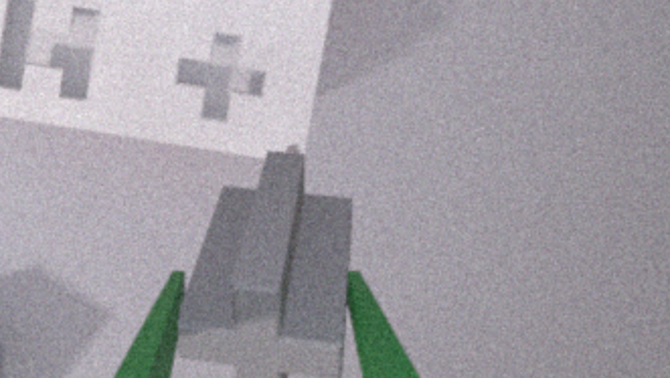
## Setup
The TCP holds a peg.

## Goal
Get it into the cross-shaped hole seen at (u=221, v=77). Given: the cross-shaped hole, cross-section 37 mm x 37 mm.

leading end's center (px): x=287, y=205
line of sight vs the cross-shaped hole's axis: 12°
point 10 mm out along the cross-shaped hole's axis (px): x=221, y=82
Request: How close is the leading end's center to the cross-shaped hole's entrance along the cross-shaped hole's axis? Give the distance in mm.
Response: Unclear when looking along the axis: roughly 72 to 101 mm. A side view would help.
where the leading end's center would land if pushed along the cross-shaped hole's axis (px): x=269, y=116
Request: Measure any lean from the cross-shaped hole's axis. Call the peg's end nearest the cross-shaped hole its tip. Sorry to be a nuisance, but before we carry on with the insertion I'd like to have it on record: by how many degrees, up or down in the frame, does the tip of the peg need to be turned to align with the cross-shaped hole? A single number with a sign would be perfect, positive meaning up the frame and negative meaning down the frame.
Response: -17°
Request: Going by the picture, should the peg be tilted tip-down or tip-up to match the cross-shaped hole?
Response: tip-down
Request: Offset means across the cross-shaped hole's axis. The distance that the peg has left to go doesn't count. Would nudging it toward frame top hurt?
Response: No
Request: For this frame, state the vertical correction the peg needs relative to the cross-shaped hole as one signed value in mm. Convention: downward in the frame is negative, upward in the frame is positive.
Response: +17.3 mm
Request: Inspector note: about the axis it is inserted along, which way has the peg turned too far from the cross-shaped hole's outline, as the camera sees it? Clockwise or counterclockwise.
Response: counterclockwise
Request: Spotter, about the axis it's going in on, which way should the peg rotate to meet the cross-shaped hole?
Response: Clockwise
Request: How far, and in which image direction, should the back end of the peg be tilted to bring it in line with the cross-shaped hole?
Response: 12° to the right
